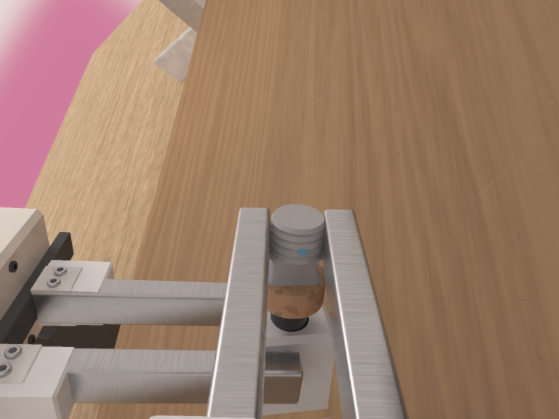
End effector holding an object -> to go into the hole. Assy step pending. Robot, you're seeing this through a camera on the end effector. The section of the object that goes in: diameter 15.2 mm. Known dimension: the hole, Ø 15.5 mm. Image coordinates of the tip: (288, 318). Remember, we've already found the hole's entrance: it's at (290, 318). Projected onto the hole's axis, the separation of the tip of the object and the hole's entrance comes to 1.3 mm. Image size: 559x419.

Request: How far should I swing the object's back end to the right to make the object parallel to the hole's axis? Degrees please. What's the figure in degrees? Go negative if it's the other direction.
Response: -1

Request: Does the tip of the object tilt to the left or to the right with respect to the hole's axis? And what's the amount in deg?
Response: Left, 1°

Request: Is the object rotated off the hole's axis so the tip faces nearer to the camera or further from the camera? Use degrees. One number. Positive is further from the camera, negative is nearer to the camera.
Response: -1

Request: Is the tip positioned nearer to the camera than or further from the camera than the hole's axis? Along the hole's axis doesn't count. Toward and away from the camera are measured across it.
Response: Nearer
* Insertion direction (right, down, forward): [-0.04, 0.87, 0.50]
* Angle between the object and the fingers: 93°
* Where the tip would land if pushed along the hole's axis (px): (288, 320)
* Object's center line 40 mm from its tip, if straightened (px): (293, 238)
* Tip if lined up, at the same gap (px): (290, 315)
